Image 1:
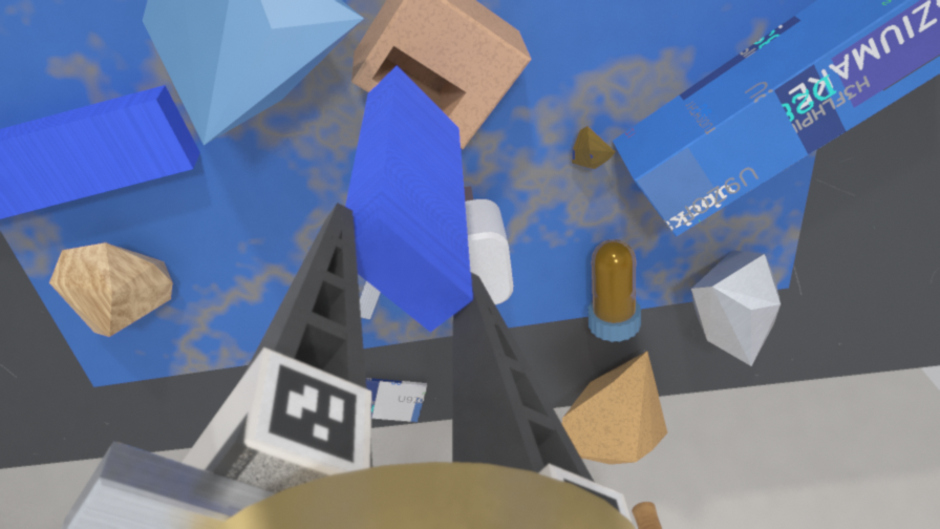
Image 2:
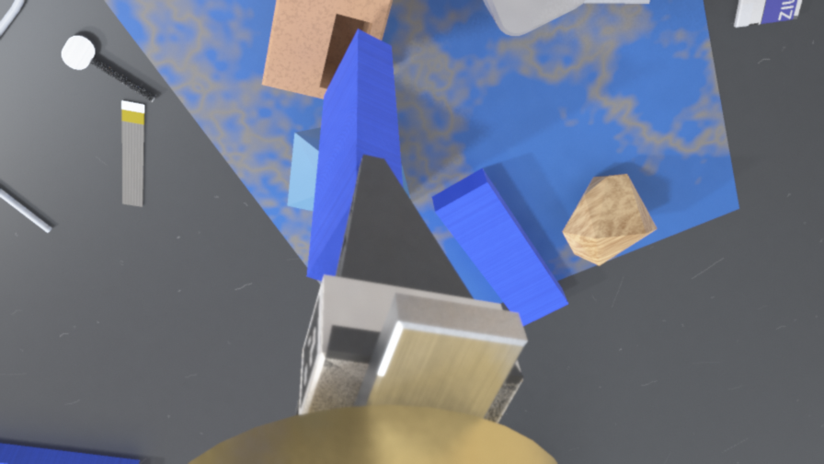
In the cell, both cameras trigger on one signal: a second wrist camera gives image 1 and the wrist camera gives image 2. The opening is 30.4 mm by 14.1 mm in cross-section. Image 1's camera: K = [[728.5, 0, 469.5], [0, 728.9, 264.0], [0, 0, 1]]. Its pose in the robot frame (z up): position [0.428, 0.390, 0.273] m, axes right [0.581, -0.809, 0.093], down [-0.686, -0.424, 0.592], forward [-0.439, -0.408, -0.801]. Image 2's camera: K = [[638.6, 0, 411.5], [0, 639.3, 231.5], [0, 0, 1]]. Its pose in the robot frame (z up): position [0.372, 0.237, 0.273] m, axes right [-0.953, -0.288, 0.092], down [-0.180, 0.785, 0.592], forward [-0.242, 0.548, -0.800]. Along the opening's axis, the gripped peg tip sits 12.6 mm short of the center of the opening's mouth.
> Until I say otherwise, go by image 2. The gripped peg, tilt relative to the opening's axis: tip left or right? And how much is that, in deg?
right, 2 degrees
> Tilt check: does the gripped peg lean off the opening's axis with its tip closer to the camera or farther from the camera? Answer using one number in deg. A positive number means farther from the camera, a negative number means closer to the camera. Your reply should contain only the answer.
-4
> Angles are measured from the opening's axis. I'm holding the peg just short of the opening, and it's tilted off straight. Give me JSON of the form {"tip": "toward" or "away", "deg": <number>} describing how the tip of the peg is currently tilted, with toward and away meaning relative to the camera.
{"tip": "toward", "deg": 4}
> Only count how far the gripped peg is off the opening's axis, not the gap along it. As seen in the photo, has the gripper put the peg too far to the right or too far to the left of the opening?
It has put it too far to the right.
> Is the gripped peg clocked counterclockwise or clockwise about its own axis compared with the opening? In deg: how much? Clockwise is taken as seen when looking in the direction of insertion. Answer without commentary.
clockwise, 12 degrees
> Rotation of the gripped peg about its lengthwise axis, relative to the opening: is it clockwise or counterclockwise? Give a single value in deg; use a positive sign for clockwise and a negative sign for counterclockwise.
+12
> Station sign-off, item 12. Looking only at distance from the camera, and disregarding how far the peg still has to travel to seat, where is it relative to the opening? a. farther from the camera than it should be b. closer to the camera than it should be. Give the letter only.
a
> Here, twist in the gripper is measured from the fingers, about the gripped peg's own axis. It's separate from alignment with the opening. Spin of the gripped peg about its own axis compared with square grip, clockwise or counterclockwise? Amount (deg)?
clockwise, 12 degrees
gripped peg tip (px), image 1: (414, 110)
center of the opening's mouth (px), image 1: (419, 85)
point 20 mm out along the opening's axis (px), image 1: (422, 109)
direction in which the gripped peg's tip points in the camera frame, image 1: [-0.04, -0.55, 0.83]
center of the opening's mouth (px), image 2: (345, 56)
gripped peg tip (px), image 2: (356, 71)
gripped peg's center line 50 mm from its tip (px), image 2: (355, 142)
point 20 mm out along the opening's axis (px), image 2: (345, 76)
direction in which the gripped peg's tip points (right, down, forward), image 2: [-0.06, -0.64, 0.76]
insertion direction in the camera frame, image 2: [-0.09, -0.59, 0.80]
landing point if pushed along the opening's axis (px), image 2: (356, 58)
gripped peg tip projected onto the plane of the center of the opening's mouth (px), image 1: (413, 95)
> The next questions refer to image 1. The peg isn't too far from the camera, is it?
Yes, it is.
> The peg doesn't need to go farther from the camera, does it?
No, it doesn't.
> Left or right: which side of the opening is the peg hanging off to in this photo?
left
